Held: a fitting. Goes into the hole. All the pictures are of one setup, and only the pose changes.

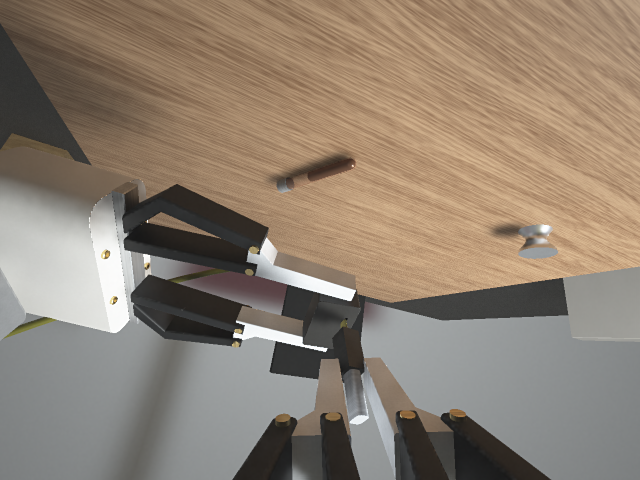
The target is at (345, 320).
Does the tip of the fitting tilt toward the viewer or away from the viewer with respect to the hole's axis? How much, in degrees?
2.0° toward

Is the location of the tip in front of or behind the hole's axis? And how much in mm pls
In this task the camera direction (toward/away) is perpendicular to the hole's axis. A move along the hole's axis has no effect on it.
0.5 mm in front

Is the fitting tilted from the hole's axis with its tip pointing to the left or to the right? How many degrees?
2.3° left

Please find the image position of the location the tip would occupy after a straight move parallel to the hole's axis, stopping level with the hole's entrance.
(342, 320)

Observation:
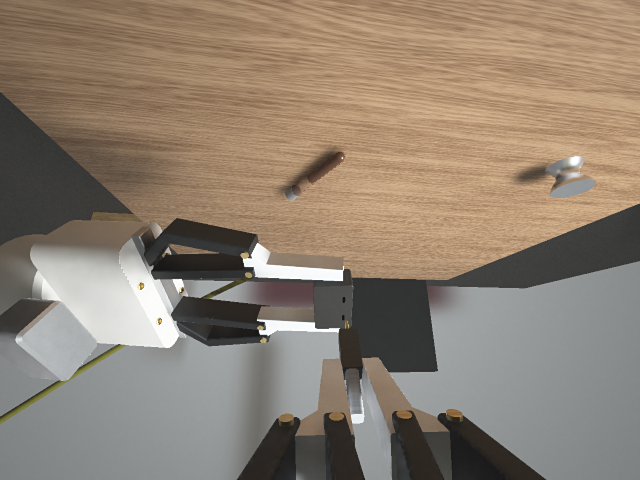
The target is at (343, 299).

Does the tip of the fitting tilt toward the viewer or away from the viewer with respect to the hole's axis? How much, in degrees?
0.0°

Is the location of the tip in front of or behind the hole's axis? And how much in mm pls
0.0 mm

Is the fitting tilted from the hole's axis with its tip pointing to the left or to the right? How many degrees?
0.0°

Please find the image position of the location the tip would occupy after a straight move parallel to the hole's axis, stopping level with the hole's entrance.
(343, 299)

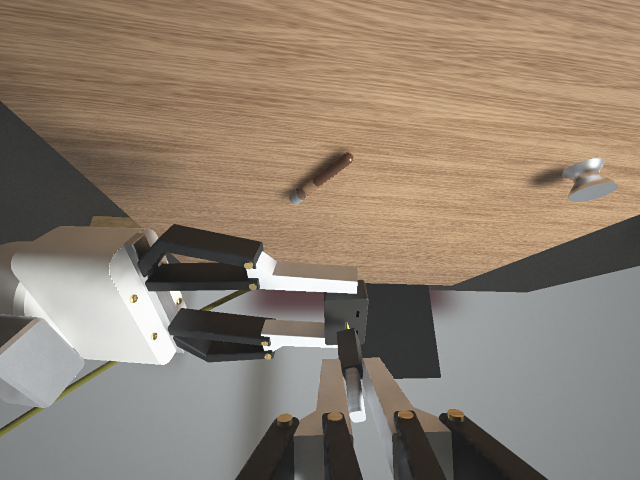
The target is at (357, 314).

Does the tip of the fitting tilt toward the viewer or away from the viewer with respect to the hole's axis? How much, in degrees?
2.6° away

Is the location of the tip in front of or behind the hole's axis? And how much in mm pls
6.3 mm behind

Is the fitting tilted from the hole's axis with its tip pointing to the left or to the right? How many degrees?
0.3° left

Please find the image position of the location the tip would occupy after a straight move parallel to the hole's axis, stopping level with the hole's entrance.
(346, 322)

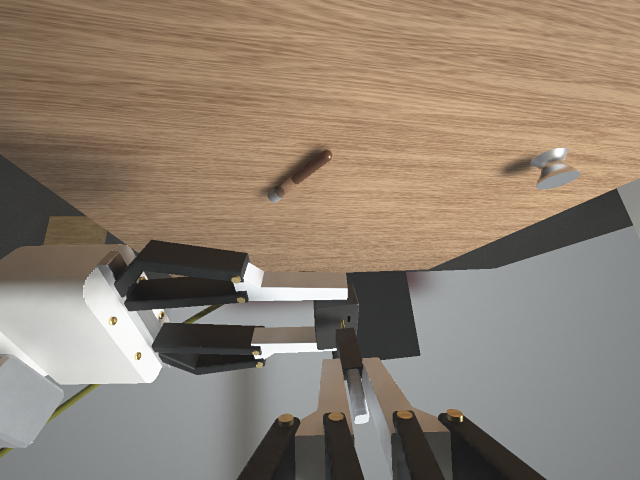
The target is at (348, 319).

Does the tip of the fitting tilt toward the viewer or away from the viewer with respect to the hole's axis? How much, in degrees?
0.0°

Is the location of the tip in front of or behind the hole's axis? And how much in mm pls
0.4 mm behind

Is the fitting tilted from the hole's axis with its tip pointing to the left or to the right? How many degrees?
0.0°

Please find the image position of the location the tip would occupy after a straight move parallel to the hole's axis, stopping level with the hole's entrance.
(341, 321)

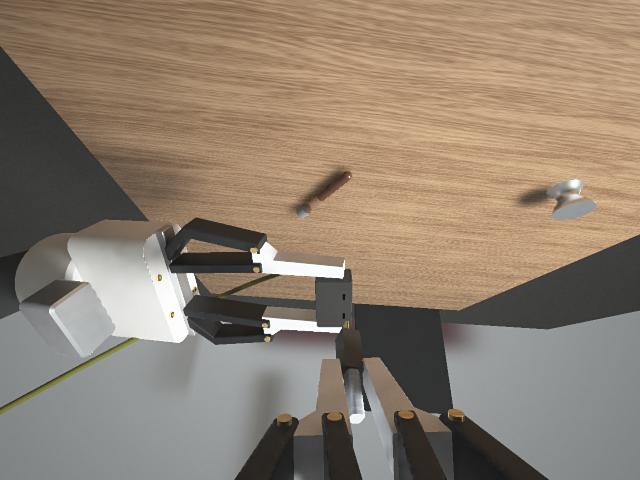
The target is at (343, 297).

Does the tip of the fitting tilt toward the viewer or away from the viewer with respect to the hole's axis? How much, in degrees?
6.8° toward

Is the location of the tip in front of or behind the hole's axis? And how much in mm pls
3.0 mm in front

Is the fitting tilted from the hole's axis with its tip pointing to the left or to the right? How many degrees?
2.6° left

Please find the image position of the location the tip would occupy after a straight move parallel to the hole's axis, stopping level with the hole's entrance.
(344, 293)

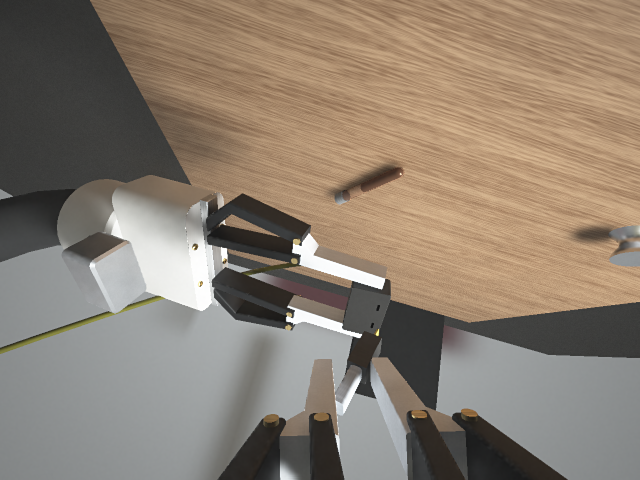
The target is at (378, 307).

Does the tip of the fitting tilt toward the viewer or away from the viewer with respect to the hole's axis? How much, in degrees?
5.9° away

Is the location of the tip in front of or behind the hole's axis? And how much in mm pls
1.4 mm in front

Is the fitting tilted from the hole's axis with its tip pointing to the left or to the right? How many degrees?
18.3° right

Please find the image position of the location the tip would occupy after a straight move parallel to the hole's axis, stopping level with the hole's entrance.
(378, 306)

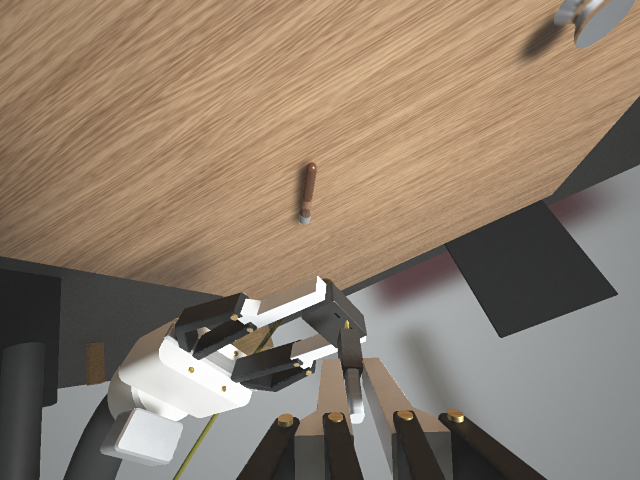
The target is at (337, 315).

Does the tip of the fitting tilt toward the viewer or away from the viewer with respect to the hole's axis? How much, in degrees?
0.0°

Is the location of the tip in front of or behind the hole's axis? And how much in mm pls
3.3 mm in front

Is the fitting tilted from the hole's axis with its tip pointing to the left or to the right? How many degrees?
0.0°

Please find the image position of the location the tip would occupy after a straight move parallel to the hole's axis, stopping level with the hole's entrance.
(345, 311)

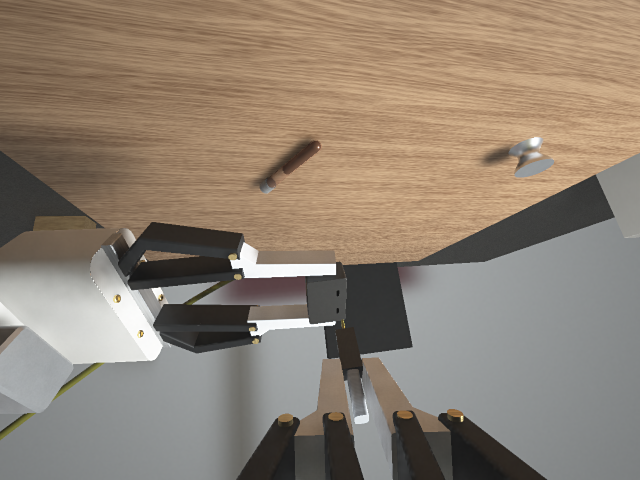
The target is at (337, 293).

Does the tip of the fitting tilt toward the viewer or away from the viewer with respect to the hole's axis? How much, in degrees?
0.5° away

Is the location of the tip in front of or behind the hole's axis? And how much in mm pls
2.4 mm behind

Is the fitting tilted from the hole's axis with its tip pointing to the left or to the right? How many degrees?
2.2° right

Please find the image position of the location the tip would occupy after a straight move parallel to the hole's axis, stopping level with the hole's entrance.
(336, 296)
